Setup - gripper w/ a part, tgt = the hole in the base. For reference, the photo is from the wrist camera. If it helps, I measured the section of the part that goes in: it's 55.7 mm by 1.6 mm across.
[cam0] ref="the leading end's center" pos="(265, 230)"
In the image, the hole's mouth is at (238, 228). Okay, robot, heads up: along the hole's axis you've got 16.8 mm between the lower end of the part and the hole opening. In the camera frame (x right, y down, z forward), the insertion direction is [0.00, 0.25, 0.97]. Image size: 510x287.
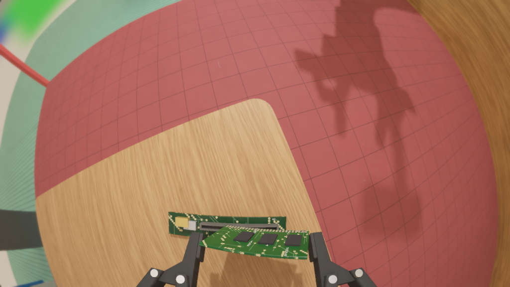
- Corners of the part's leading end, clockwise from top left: (227, 225), (307, 230), (307, 232), (227, 227)
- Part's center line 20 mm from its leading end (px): (256, 242)
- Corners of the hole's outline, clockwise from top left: (201, 224), (276, 227), (276, 230), (201, 228)
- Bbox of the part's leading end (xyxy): [227, 225, 307, 232]
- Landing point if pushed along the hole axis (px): (264, 225)
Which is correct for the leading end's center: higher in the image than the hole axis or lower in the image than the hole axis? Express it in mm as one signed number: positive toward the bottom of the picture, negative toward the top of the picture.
-3
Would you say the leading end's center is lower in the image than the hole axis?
No
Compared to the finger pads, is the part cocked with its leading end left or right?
Right
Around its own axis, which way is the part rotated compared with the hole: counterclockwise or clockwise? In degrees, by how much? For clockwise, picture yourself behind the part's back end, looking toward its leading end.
0°
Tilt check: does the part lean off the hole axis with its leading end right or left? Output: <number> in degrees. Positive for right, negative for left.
17
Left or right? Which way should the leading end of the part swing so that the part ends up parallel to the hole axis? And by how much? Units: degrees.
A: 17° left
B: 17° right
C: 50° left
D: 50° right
A
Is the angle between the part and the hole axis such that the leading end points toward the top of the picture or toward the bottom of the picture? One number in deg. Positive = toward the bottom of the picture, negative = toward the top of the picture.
-8
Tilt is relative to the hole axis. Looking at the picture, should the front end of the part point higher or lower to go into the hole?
lower
